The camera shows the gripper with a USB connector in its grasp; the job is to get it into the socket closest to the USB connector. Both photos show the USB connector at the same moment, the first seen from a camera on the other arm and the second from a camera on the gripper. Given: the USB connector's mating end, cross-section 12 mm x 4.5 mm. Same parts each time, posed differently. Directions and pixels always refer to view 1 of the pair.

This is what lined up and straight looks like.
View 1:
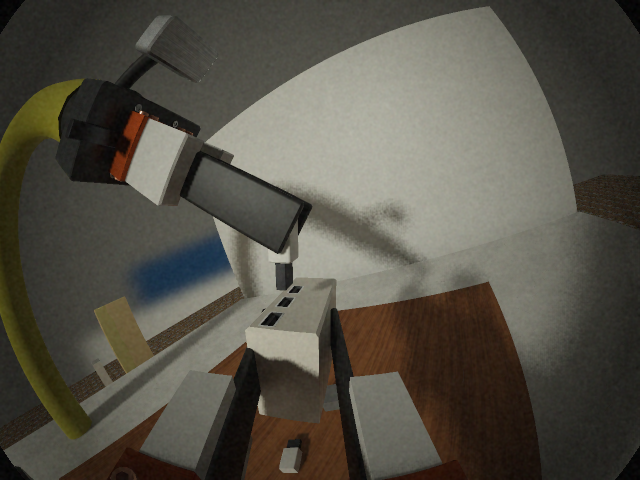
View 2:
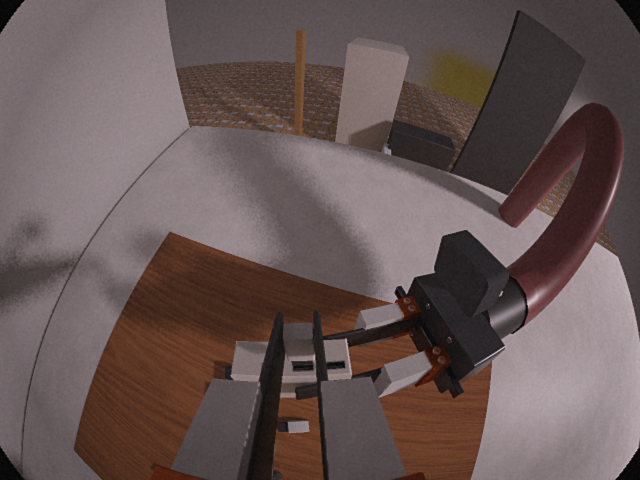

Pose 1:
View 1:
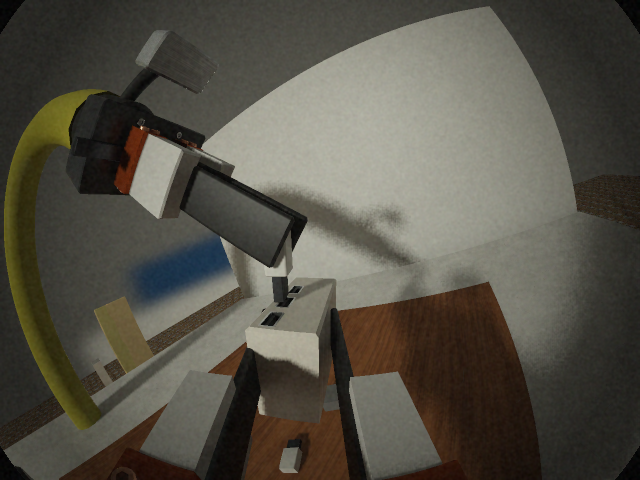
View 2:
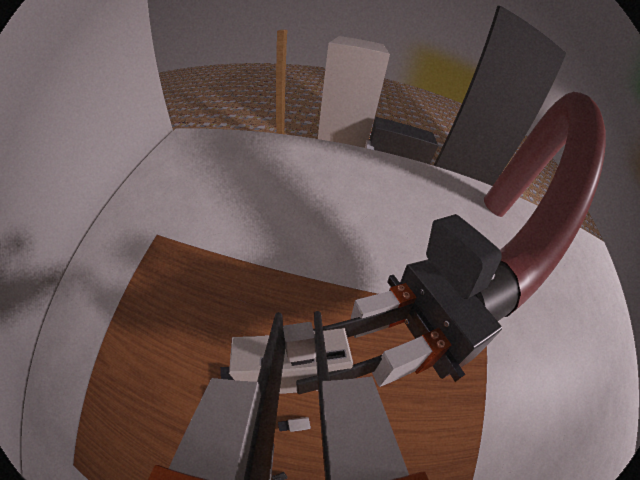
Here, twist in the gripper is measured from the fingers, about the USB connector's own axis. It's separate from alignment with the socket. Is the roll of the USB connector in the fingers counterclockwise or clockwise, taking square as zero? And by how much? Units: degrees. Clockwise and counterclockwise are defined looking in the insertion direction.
counterclockwise, 9°
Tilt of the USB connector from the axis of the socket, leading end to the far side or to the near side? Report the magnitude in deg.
far side, 1°

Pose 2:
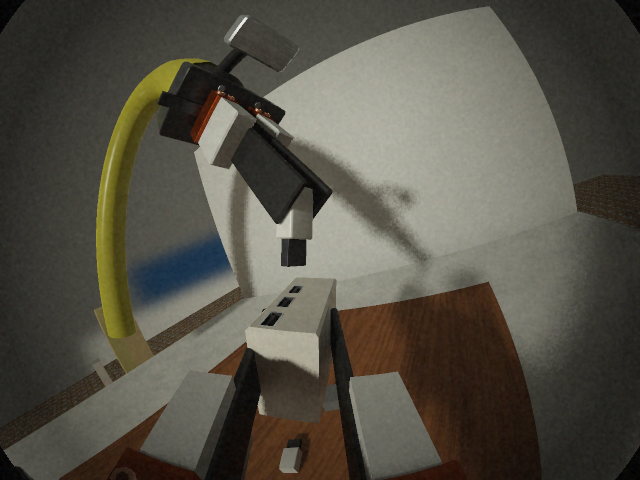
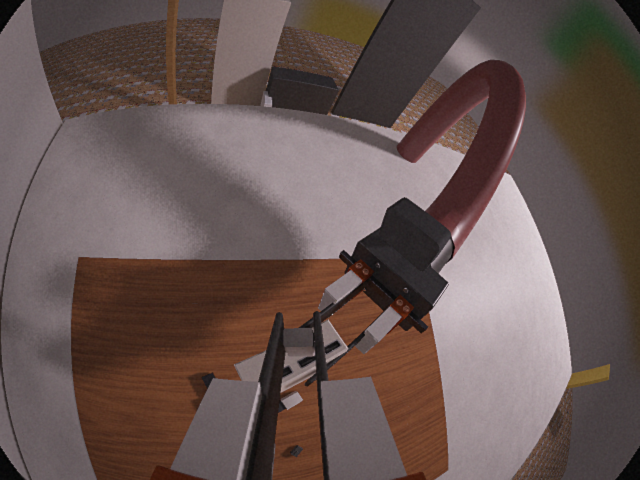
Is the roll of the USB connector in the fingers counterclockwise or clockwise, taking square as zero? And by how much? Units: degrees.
clockwise, 1°
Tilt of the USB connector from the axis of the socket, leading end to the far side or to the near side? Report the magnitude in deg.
near side, 7°
